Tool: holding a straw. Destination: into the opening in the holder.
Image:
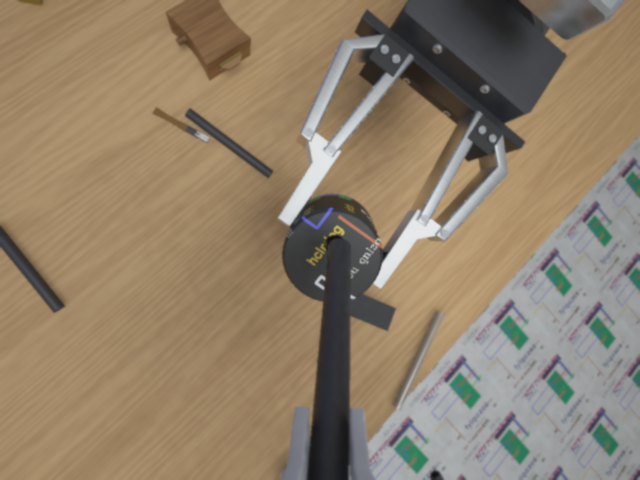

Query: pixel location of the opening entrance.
(334, 245)

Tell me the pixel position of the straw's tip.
(339, 247)

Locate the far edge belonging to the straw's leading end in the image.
(339, 256)

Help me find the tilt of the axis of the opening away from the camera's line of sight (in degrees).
19°

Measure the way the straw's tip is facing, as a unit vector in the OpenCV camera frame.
[0.08, -0.59, 0.80]

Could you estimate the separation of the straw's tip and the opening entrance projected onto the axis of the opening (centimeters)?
3.00 cm

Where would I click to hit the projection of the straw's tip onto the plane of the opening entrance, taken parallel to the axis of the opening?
(338, 228)

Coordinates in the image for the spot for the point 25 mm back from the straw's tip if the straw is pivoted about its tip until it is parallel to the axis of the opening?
(340, 270)

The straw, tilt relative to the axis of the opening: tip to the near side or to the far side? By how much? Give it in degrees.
near side, 18°

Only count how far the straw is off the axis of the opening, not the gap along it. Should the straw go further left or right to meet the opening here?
left

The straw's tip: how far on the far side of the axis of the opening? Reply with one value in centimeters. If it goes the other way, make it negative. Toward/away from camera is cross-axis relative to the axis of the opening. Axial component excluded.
-0.88

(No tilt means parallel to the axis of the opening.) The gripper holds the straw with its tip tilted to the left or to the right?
The tip is tilted to the right.

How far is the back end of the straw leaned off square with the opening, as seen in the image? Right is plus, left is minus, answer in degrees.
-3°
